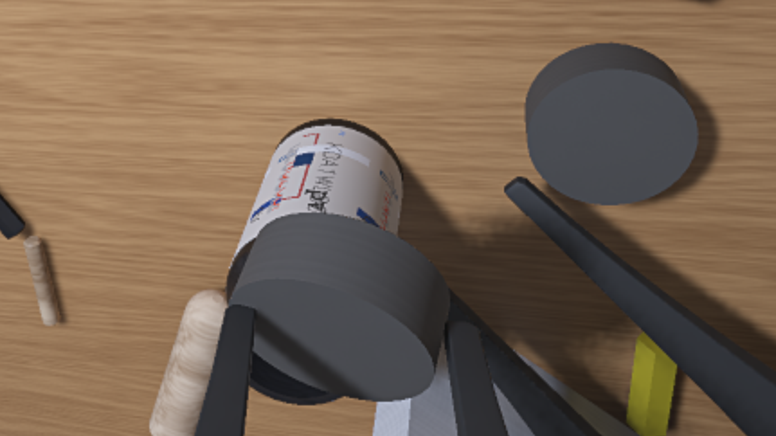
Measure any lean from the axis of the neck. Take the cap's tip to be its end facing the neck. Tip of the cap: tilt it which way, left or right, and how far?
5° to the left
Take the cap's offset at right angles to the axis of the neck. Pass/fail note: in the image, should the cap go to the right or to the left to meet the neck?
To the left
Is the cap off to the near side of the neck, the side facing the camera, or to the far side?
near
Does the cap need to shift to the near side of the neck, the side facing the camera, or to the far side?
far
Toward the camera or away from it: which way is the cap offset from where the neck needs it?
Toward
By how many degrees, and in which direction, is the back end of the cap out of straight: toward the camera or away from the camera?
18°, away from the camera
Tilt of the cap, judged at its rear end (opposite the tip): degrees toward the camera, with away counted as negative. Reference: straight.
-18°
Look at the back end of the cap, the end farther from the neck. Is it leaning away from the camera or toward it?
Away
